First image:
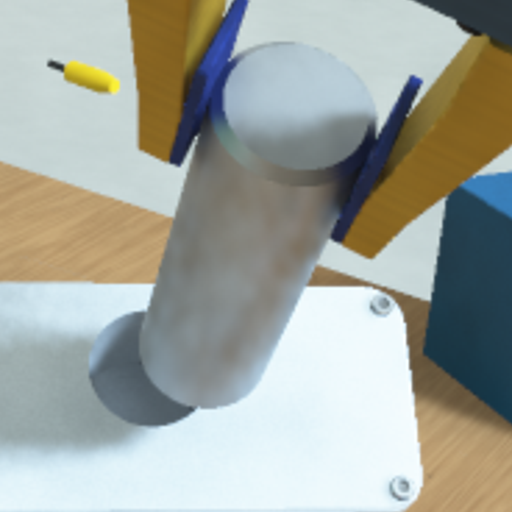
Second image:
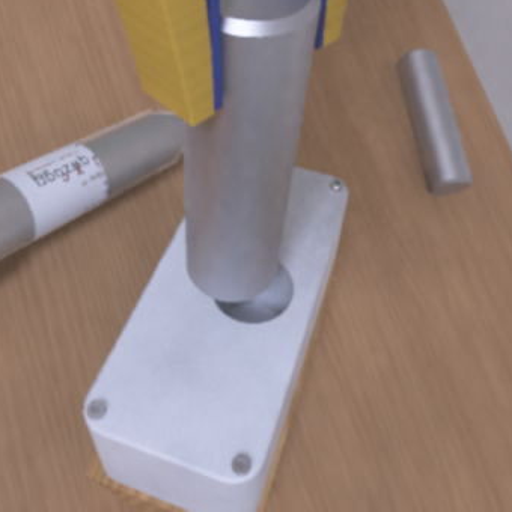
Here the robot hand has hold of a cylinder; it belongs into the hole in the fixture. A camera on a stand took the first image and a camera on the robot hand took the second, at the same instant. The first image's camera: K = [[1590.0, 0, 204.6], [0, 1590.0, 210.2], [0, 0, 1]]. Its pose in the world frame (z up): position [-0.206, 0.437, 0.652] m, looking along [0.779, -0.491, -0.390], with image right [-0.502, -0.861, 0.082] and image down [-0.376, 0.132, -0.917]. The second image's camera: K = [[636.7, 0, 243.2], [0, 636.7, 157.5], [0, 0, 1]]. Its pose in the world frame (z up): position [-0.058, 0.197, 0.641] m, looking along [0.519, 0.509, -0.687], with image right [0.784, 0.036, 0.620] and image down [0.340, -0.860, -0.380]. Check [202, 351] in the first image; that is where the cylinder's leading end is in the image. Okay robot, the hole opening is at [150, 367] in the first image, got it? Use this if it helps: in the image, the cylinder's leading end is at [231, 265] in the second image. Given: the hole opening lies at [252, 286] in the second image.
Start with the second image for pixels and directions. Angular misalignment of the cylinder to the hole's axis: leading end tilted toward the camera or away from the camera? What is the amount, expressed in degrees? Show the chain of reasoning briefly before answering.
If it were straight, the cylinder would be seen about 35° from end-on
It's seen about 34° from end-on
Its back end leans 35 - 34 = 1° toward the camera, so its leading end points away from the camera
Final answer: 1° away

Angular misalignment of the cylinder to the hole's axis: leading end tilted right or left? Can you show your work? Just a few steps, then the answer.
Leading end at [231, 265]
50 mm back along its center line: [239, 155]
If it were straight, that would be at [233, 152]
The difference has a component of 6.4 px right
At about 3.87 px/mm, that's 6.4 / 3.87 = 1.7 mm
Its back end leans asin(1.7 / 50) = 2° that way, so its leading end points left
Final answer: left

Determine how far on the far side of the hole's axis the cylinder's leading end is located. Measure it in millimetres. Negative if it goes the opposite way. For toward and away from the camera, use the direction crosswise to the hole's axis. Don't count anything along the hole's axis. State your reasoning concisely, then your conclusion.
The second image: leading end at [231, 265], hole at [252, 286]
The first image: leading end at [202, 351], hole at [150, 367]
Let g be the gap along the axis, d the offset away from the second image's camera, and s the offset to the right in the second image
s ≈ -7.1 mm
In the second image it looks 6.2 mm out along the axis: 0.55 g + 0.83 d + 0.02 s = 6.2
In the first image it looks 6.9 mm out along the axis: 0.38 g - 0.55 d + 0.74 s = 6.9
Solving: g = 22.0 mm, d = -6.9 mm
Final answer: -6.9

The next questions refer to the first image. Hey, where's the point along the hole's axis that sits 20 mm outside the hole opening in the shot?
[161, 334]

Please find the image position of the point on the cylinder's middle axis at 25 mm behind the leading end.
[221, 301]

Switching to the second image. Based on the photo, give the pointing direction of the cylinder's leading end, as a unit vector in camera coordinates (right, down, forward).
[-0.05, 0.69, 0.73]

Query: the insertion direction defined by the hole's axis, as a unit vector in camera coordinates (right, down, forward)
[-0.02, 0.70, 0.71]

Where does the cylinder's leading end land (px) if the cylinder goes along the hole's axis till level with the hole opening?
[231, 303]

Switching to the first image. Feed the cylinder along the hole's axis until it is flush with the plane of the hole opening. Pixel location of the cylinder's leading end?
[188, 386]

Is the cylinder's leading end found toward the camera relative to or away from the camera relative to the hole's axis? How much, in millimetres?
1.2 mm toward
